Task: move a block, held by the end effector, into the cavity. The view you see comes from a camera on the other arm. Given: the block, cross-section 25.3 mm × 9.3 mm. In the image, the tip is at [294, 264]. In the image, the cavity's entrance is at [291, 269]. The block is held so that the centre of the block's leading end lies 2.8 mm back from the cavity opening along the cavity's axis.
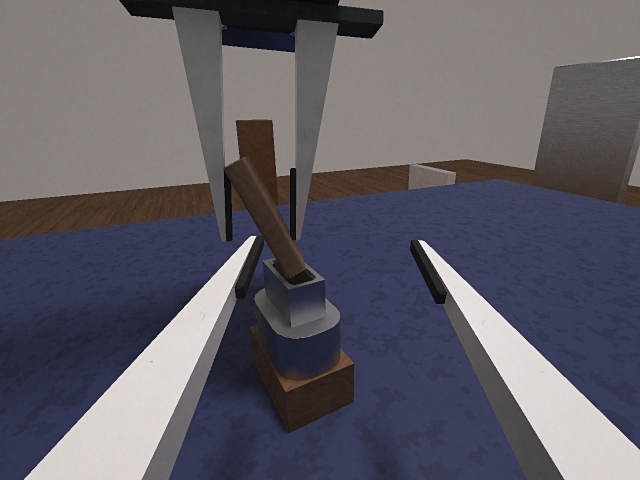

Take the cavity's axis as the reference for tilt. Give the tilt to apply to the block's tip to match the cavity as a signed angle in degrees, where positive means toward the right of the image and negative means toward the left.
-24.5°
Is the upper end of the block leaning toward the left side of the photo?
Yes
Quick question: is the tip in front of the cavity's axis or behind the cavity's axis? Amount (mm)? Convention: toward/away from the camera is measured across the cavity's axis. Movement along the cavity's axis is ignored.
In front, 0.4 mm
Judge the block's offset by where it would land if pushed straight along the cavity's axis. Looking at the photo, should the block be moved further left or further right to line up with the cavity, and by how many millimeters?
Further left, 1.6 mm
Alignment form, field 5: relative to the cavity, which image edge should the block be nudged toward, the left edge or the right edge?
Left edge
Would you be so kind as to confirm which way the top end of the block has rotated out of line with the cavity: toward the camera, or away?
Away
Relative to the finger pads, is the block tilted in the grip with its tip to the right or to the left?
Right
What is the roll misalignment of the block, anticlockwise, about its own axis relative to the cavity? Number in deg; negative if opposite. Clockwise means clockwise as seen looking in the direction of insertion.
-18.9
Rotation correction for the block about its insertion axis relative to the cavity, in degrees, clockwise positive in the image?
-18.9
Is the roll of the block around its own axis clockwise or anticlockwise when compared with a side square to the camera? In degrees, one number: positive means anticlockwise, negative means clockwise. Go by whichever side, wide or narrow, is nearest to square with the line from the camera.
-6.6
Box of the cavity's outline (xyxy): [271, 257, 314, 284]
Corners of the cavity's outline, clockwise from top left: [271, 261], [290, 257], [314, 278], [292, 284]
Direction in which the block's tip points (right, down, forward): [0.44, 0.85, 0.31]
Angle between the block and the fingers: 28.9°
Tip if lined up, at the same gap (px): [291, 264]
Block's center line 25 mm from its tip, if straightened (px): [292, 213]
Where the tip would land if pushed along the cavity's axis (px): [295, 269]
